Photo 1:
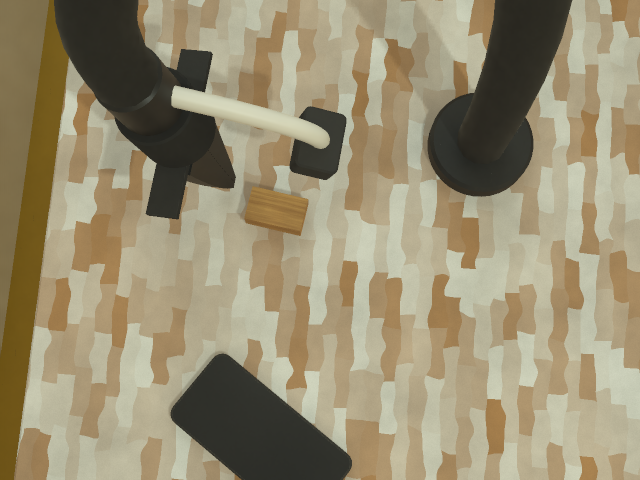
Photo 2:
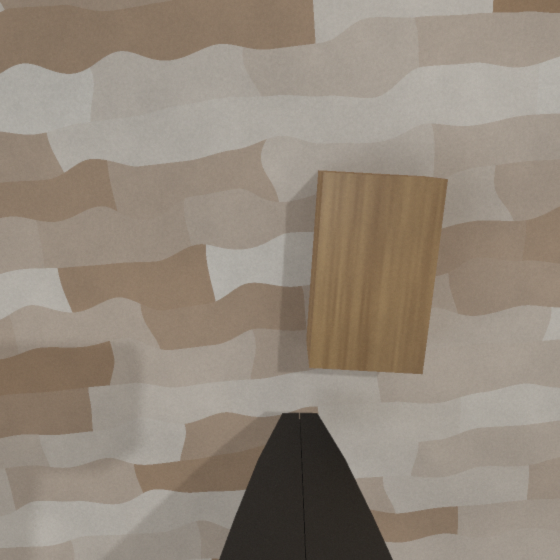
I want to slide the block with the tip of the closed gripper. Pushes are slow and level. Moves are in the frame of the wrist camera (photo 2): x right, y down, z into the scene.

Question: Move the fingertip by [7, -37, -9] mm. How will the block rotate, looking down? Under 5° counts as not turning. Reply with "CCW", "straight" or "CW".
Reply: CW

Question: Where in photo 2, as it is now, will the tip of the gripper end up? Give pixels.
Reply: [328, 299]

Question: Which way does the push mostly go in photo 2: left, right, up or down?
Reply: up

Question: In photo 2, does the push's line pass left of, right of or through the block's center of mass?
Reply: Left of it
